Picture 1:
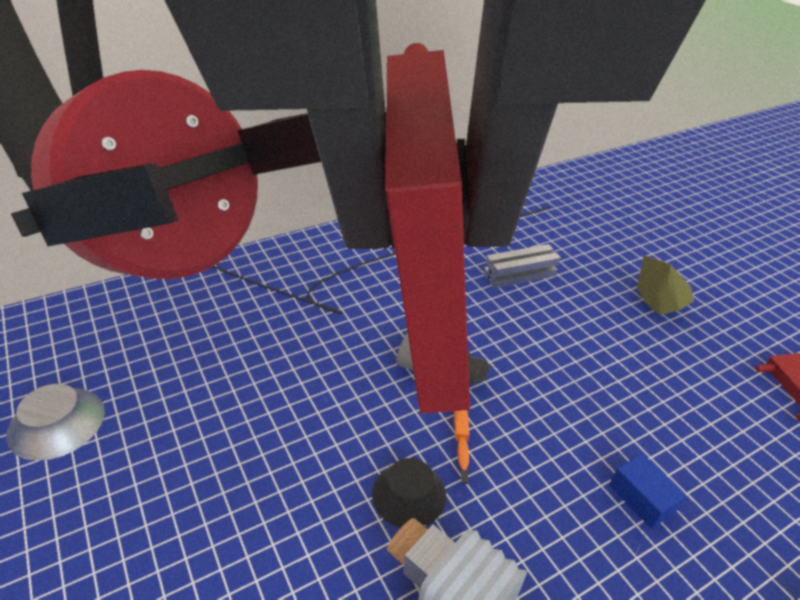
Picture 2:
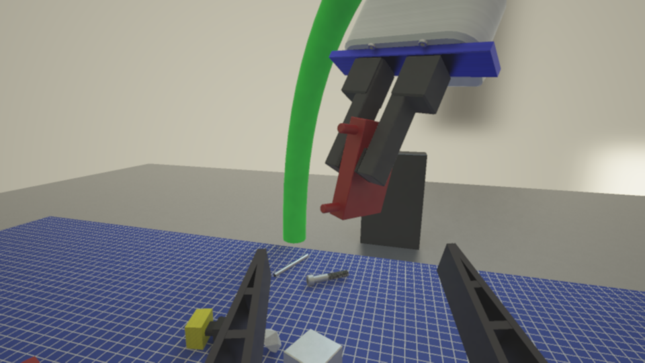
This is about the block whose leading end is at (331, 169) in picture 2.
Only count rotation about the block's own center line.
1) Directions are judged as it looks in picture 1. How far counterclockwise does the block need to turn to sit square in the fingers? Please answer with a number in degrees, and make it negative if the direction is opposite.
-4
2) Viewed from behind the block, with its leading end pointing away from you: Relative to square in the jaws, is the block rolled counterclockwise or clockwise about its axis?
counterclockwise
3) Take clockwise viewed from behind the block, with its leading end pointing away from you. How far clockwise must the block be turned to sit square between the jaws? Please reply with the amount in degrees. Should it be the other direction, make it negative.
4
